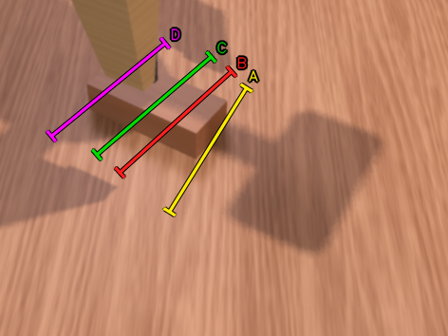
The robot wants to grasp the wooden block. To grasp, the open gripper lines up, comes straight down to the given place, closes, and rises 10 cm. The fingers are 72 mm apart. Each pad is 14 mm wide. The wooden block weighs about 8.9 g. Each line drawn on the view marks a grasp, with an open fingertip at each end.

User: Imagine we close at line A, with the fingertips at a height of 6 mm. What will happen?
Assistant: It slips out as the fingers close.
